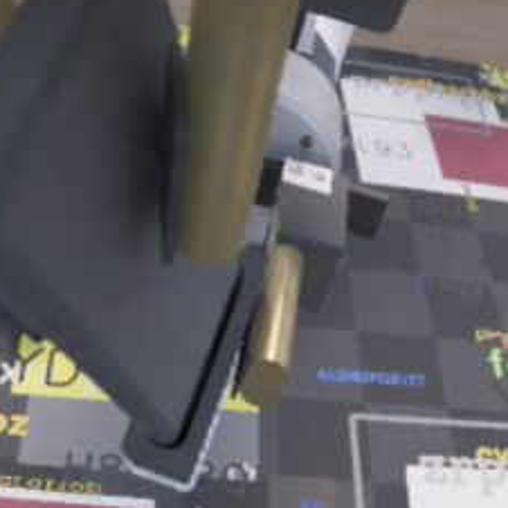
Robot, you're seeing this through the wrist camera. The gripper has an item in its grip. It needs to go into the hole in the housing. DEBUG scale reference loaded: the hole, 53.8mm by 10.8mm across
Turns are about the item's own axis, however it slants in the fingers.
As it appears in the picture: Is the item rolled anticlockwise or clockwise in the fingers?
Clockwise

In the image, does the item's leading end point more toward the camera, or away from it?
Away

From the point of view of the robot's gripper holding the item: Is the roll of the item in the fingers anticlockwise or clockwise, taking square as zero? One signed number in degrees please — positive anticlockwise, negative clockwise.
-22.0
